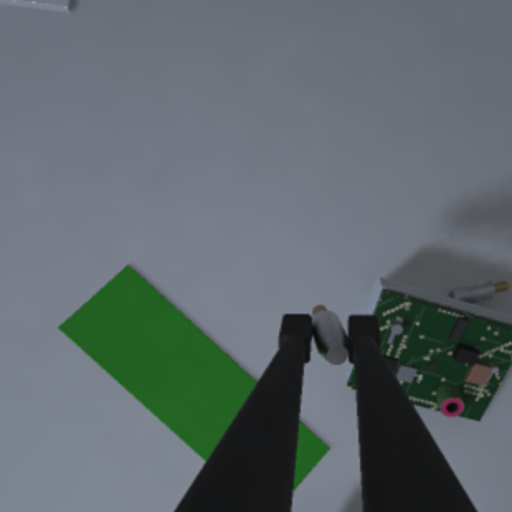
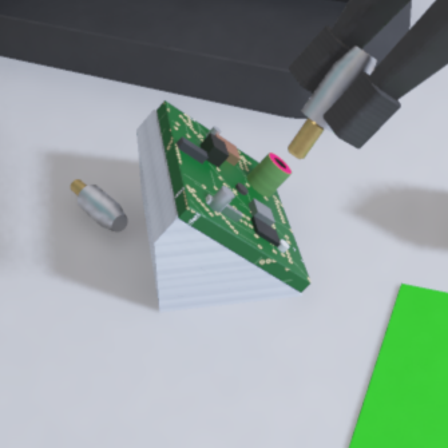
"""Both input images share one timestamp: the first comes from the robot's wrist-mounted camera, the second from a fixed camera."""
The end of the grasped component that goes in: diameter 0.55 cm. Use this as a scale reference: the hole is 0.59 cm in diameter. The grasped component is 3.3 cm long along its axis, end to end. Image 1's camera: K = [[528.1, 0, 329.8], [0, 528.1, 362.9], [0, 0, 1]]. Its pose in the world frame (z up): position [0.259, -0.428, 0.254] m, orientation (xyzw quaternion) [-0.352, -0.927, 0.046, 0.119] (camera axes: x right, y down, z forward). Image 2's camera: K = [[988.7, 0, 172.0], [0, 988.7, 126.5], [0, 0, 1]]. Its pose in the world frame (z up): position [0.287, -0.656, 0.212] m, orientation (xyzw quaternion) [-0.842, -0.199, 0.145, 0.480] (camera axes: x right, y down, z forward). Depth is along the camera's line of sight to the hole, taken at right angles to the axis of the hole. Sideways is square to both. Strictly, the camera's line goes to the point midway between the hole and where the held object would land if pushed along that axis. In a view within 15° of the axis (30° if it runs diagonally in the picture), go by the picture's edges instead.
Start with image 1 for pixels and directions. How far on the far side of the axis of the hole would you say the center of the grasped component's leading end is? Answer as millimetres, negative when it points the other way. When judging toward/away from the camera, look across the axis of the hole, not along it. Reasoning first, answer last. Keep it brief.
Image 1: tip at (319, 310), hole at (452, 407)
Image 2: tip at (294, 155), hole at (280, 163)
Let g be the gap along the axis, d the offset away from image 1's camera, and s the offset to the right in image 1
s ≈ -45.6 mm
In image 1 it looks -46.7 mm out along the axis: 0.61 g + 0.79 d + 0.12 s = -46.7
In image 2 it looks 4.0 mm out along the axis: 0.96 g + 0.24 d + 0.14 s = 4.0
Solving: g = 29.6 mm, d = -75.0 mm
=> -75.0
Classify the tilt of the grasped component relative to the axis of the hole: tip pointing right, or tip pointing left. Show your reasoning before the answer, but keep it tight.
Tip at (319, 310)
30 mm back along its center line: (335, 350)
If it were straight, that would be at (317, 351)
The difference has a component of 17.9 px right
At about 3.18 px/mm, that's 17.9 / 3.18 = 5.6 mm
Its rear end leans asin(5.6 / 30) = 11° that way, so its tip points left
=> left
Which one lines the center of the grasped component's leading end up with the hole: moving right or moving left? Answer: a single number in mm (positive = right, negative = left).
45.6
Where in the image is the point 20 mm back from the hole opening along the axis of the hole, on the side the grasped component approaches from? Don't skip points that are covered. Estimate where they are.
(461, 434)
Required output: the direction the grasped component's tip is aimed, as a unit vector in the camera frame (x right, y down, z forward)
[-0.19, -0.50, 0.85]
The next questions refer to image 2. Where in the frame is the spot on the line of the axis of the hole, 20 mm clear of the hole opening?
(317, 123)
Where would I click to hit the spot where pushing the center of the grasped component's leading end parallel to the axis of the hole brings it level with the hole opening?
(222, 231)
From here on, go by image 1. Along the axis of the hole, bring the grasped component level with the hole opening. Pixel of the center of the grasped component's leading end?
(321, 279)
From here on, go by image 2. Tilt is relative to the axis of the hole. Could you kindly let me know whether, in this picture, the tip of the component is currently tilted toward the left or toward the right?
The tip is tilted toward the right.
